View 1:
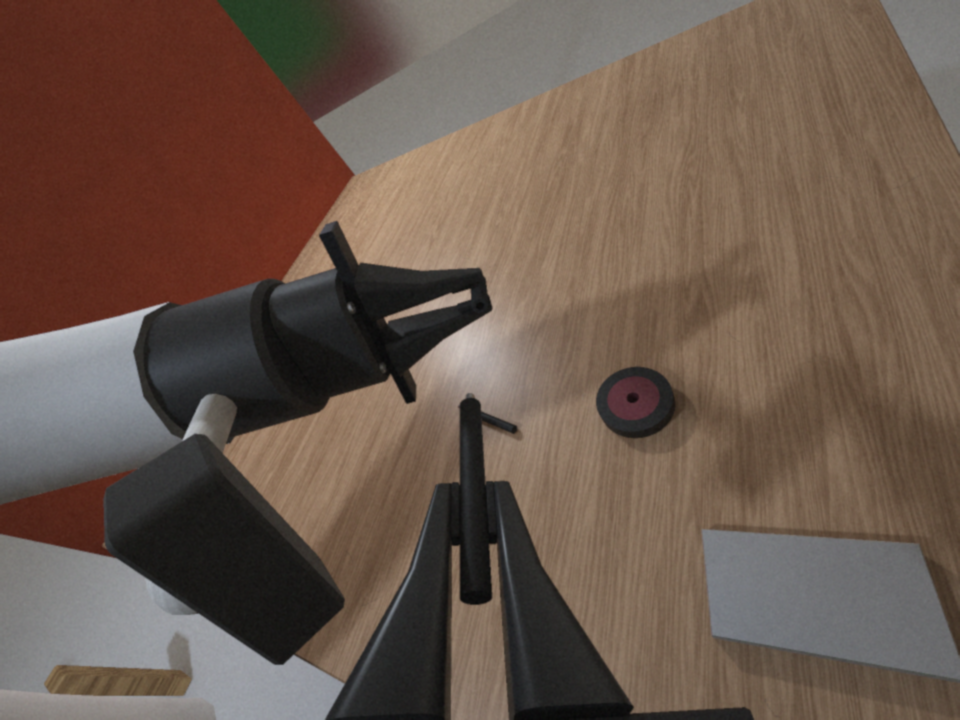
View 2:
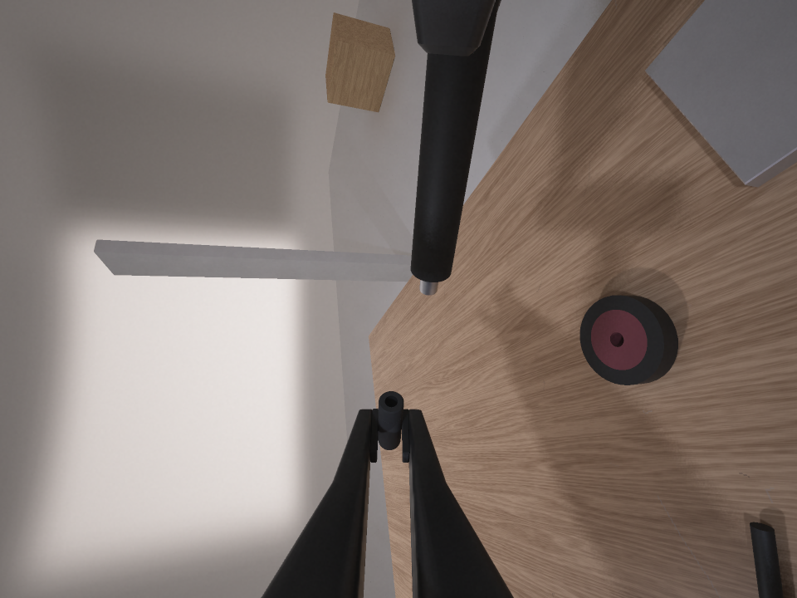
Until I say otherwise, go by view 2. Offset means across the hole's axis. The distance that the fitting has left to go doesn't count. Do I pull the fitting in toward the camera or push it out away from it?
Push it out away from the camera, 7.1 mm.
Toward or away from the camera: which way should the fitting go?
Away from the camera
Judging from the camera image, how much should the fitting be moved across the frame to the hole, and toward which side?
6.6 mm toward the left
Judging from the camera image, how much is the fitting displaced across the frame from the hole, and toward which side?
6.6 mm toward the right
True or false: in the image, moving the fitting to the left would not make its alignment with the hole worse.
True
